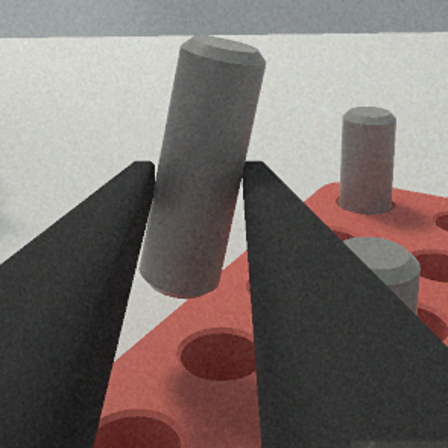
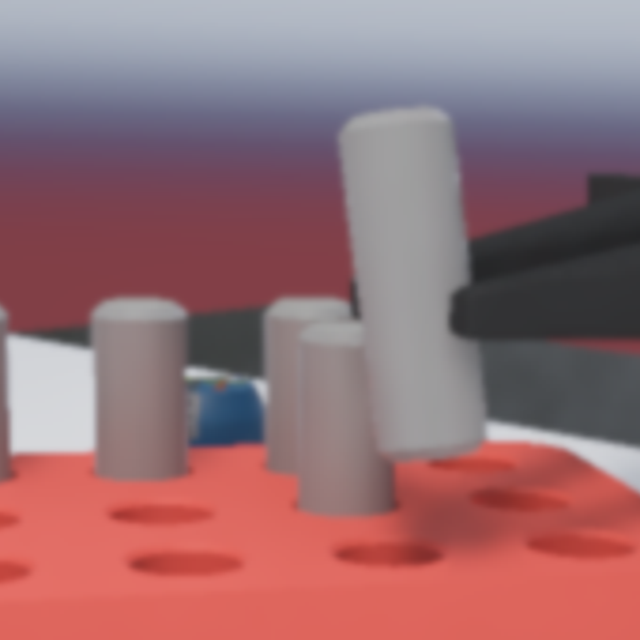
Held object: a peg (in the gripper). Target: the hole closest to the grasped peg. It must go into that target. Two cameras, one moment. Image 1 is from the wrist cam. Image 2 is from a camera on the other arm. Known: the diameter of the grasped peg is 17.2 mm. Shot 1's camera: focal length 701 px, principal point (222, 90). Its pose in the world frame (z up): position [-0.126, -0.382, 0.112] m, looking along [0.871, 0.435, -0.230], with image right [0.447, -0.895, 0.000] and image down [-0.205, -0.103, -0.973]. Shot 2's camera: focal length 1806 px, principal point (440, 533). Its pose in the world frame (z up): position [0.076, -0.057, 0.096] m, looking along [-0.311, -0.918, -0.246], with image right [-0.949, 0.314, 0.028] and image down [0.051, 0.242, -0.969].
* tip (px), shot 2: (434, 456)
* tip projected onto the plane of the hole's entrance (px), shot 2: (431, 562)
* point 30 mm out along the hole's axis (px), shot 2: (393, 363)
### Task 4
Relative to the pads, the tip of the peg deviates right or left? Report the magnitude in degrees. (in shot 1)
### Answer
11.2° left
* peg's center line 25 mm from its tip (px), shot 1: (200, 171)
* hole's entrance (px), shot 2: (389, 551)
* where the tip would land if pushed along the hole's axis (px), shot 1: (179, 353)
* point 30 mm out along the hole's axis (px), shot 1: (221, 223)
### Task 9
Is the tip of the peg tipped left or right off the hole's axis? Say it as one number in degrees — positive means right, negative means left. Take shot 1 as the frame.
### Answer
-11.2
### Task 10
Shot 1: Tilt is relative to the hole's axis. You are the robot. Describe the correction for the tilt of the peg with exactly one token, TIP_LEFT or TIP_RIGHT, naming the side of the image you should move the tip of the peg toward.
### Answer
TIP_RIGHT
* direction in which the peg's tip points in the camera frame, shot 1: [-0.19, 0.96, 0.22]
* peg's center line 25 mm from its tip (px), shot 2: (415, 292)
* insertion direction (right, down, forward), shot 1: [0.00, 0.97, 0.23]
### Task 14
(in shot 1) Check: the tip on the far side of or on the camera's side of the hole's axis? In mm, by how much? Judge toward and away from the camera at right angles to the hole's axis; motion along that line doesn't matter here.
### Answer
0.0 mm
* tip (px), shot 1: (177, 282)
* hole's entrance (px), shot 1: (221, 352)
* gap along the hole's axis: 16.8 mm
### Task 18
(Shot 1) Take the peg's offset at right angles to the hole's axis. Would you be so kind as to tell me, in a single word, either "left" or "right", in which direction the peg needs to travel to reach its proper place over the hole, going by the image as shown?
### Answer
right
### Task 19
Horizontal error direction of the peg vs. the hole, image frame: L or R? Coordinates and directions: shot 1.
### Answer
L
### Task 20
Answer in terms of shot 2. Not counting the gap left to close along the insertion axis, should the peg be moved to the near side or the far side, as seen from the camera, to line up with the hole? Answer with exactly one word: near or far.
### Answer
far
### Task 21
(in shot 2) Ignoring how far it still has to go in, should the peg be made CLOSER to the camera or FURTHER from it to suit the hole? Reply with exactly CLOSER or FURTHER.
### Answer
FURTHER
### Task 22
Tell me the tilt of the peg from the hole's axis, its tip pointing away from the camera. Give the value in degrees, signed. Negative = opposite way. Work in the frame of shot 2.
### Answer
-7.6
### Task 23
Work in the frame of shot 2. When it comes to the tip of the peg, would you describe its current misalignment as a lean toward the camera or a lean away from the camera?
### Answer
Toward
